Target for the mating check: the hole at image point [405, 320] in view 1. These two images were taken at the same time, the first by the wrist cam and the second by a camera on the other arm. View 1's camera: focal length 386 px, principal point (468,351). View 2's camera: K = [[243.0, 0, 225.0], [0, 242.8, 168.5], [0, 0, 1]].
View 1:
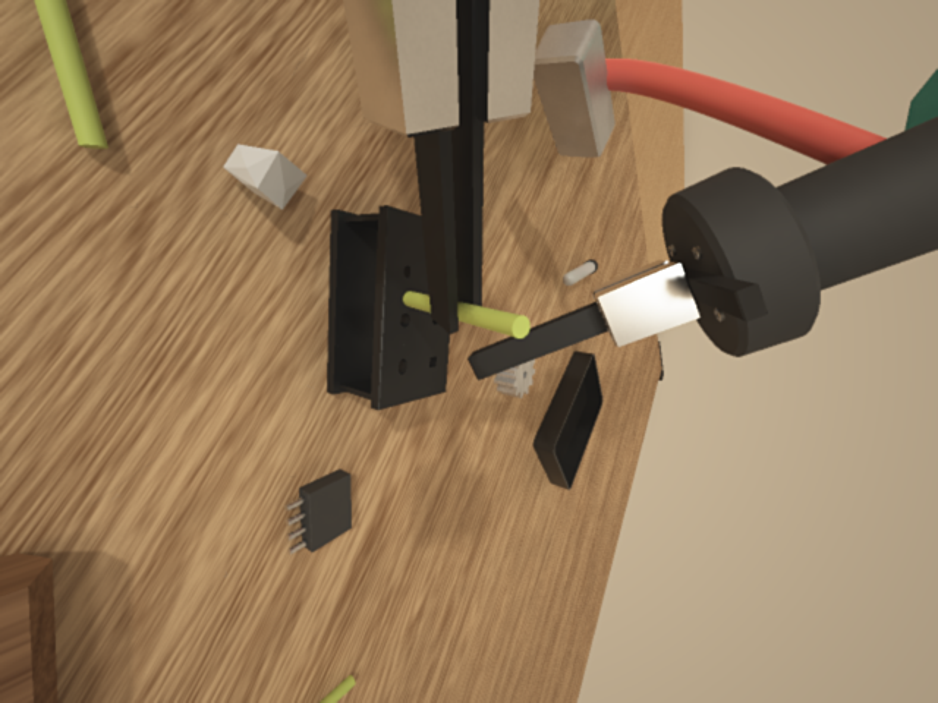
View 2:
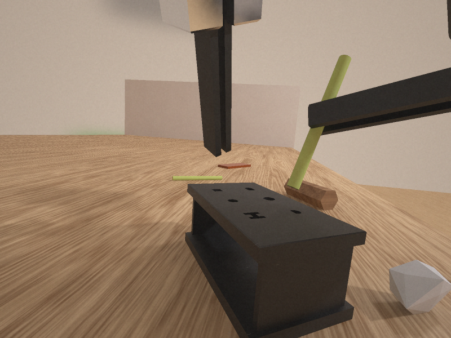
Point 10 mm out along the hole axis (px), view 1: (421,322)
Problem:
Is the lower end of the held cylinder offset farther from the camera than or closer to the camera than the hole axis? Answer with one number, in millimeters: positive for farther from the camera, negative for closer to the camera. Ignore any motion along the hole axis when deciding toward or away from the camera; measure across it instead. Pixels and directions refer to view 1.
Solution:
-7.6
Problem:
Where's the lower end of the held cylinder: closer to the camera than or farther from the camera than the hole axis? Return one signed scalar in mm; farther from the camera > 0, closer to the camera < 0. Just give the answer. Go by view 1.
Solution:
-7.6
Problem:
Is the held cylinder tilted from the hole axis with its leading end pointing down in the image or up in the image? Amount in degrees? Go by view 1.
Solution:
4 degrees up
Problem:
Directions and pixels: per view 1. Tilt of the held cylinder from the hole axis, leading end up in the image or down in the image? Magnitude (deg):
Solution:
4 degrees up
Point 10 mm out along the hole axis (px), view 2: (271,181)
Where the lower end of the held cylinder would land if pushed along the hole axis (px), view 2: (290,203)
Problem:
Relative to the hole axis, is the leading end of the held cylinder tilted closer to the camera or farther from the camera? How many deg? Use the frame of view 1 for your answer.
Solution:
22 degrees farther
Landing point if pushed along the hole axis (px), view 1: (395,297)
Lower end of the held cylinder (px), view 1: (410,298)
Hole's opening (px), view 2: (269,198)
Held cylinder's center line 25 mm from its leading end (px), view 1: (437,305)
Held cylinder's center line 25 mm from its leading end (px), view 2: (310,143)
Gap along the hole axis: 8.8 mm
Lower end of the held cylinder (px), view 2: (292,187)
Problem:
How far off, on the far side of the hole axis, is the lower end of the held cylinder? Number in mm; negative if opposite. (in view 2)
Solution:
-4.2
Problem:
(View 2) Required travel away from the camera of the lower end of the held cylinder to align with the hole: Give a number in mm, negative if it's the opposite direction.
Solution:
+4.2
